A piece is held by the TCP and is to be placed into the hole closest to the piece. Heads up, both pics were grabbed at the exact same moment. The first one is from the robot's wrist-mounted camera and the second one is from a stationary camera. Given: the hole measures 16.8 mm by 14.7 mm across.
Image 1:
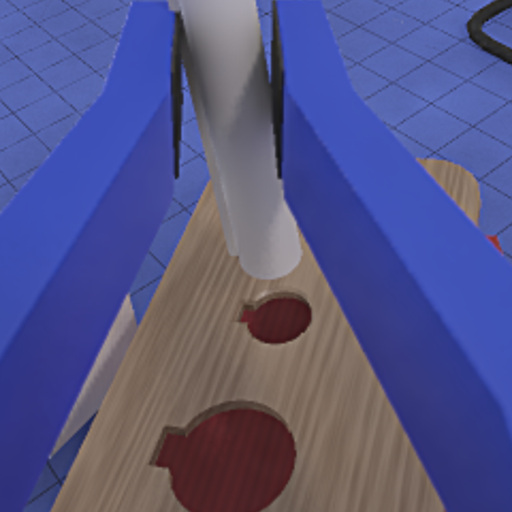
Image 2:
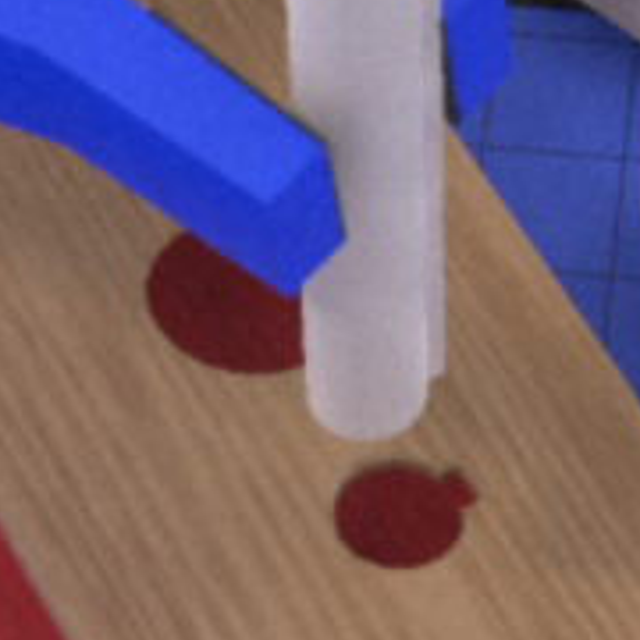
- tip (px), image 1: [270, 254]
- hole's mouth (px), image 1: [278, 314]
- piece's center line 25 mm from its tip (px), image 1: [251, 163]
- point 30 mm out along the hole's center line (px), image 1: [249, 212]
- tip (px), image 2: [366, 391]
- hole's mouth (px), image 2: [399, 510]
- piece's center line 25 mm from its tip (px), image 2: [362, 254]
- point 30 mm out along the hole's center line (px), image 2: [415, 356]
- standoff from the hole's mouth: 21.6 mm
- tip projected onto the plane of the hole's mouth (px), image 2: [357, 501]
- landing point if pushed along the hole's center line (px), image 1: [290, 327]

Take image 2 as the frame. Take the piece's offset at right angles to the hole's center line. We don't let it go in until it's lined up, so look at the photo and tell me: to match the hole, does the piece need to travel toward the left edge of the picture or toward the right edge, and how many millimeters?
Toward the right edge, 4.8 mm

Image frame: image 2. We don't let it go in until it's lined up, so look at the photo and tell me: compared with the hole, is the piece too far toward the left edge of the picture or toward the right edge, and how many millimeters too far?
Toward the left edge, 4.8 mm

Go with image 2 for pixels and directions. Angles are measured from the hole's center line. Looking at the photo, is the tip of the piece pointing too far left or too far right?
It's pointing too far right.

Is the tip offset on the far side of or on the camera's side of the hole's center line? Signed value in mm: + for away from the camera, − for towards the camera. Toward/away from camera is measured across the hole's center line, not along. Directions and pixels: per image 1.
-4.5

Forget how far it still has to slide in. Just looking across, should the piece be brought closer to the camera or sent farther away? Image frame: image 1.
farther away
